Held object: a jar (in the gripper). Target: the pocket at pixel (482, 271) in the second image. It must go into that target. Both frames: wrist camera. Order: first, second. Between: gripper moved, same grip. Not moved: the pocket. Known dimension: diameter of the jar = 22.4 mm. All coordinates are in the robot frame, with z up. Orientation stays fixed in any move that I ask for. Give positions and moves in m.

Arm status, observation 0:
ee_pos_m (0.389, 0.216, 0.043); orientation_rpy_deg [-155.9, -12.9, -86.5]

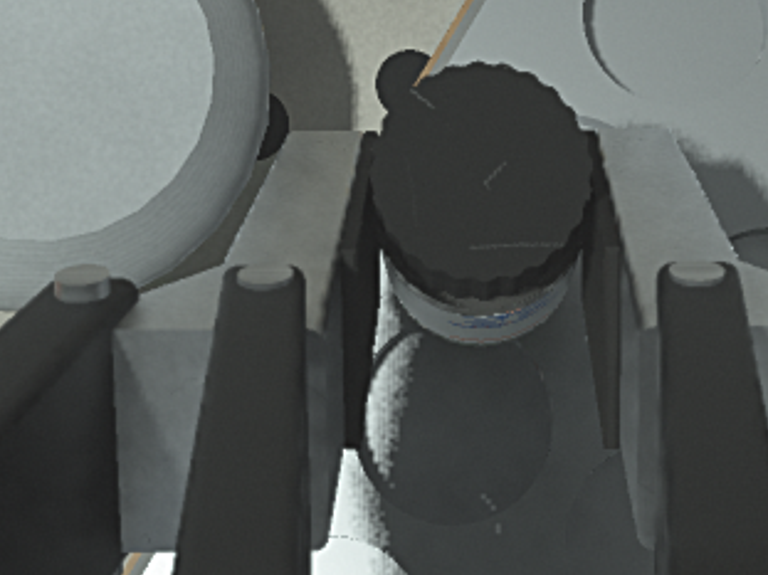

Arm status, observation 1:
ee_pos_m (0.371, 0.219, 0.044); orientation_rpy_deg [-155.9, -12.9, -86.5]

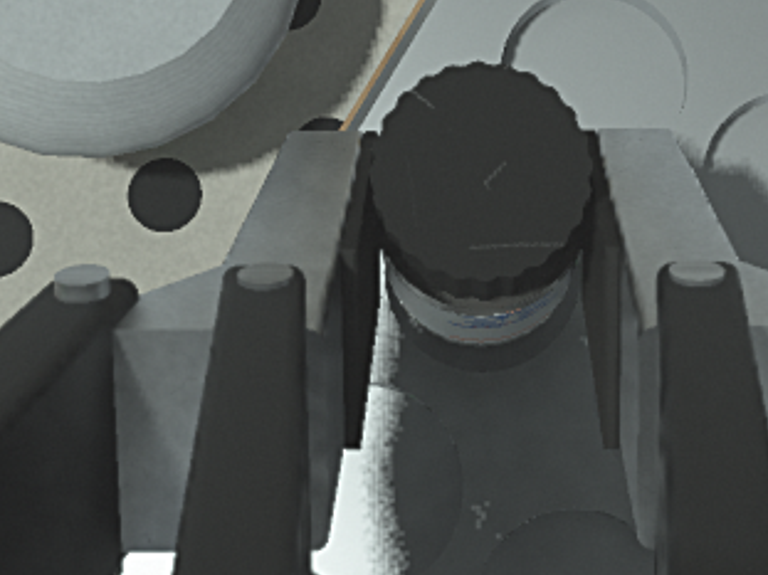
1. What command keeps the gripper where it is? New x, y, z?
(0.371, 0.219, 0.044)
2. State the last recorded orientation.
[-155.9, -12.9, -86.5]
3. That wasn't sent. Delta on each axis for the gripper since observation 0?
(-0.018, 0.003, 0.001)
